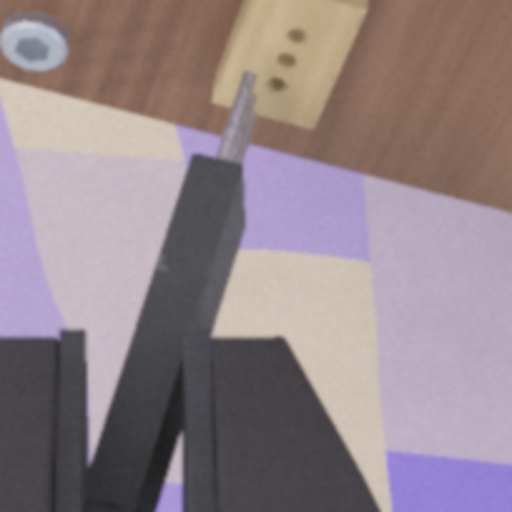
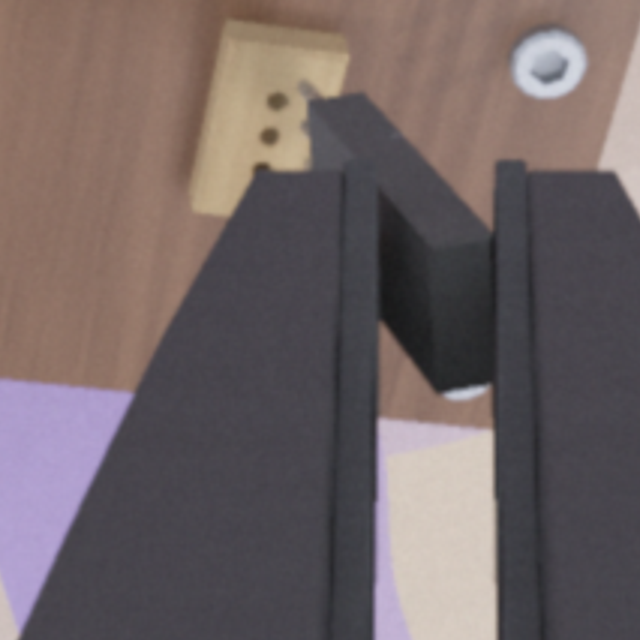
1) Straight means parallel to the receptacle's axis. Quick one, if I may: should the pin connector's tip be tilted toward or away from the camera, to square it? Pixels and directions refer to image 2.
Toward
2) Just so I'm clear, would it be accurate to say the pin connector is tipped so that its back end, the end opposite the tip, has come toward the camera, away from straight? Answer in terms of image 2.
Yes
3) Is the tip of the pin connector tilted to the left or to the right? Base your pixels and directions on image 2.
The tip is tilted to the left.
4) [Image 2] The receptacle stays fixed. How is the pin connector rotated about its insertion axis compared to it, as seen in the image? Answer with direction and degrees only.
counterclockwise 13.9 degrees
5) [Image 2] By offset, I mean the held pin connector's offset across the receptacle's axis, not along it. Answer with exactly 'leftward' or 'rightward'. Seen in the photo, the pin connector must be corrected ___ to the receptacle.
leftward
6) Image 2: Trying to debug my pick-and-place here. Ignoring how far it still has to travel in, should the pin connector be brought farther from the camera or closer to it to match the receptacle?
Farther
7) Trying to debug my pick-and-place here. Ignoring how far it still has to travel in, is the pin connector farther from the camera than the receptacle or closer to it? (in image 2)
Closer
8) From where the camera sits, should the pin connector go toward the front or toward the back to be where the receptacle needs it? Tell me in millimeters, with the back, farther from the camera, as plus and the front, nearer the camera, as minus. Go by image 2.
+1.4 mm
